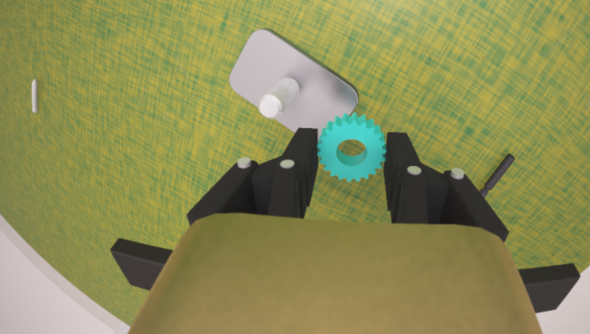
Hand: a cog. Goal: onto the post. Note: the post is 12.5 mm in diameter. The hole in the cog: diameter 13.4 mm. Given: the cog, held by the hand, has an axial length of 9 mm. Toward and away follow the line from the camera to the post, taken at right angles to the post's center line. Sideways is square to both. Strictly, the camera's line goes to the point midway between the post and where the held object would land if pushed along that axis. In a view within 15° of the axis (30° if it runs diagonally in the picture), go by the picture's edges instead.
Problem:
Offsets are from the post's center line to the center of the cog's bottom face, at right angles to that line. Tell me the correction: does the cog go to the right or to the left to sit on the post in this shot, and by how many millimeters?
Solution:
To the left, 41.6 millimeters
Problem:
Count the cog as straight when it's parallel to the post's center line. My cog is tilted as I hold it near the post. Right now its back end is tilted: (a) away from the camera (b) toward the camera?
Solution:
b
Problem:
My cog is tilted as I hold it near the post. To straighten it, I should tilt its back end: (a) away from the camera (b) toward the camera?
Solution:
a
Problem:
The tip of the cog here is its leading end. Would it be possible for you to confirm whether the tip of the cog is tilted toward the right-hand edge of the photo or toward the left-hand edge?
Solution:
It is tilted toward the left-hand edge.
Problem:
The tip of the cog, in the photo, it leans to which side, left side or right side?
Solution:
left
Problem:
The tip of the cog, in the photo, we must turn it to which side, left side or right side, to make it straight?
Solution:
right
